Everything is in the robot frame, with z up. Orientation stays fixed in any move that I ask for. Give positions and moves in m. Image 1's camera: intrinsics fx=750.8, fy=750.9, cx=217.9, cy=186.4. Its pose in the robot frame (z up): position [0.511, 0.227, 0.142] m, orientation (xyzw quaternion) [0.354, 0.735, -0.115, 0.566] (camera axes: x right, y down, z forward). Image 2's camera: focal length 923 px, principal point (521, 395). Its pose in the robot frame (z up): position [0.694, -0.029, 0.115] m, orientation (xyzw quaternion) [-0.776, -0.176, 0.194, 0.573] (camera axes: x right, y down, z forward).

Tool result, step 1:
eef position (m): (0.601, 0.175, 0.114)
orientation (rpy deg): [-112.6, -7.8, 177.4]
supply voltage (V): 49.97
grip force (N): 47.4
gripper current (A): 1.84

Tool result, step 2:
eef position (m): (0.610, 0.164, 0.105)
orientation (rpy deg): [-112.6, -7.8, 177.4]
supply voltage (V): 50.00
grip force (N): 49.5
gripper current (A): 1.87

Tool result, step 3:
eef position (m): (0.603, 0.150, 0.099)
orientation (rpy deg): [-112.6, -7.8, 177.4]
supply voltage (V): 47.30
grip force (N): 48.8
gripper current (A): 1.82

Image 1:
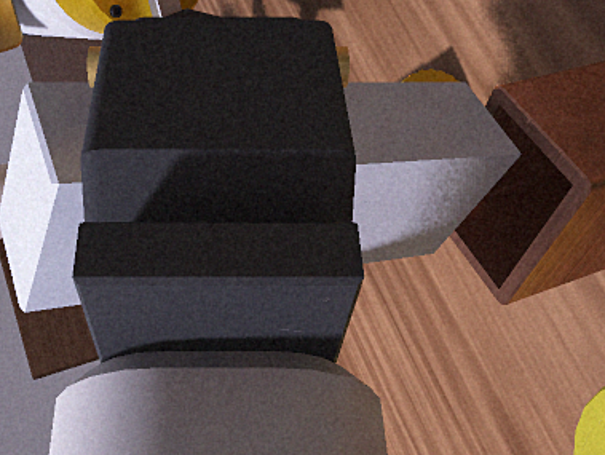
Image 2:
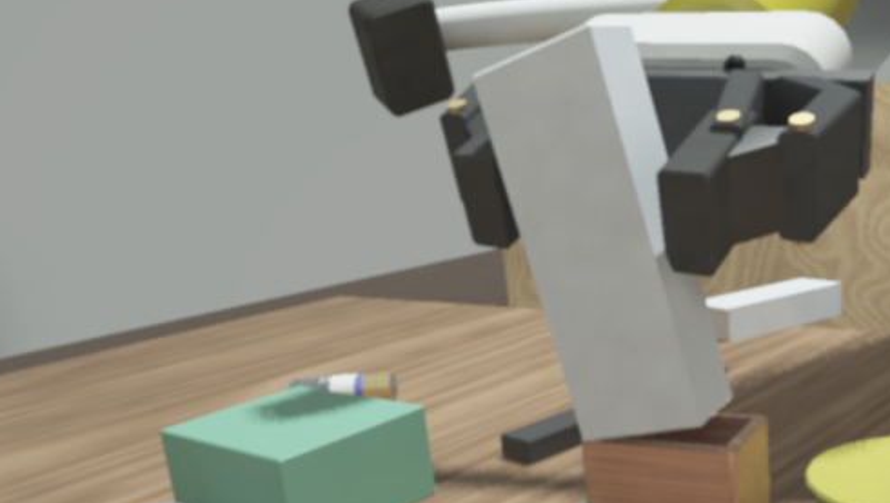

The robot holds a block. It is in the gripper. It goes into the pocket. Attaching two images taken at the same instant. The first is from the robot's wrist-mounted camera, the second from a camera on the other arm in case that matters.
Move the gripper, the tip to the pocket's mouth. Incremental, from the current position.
(0.000, 0.010, -0.005)

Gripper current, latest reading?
1.82 A
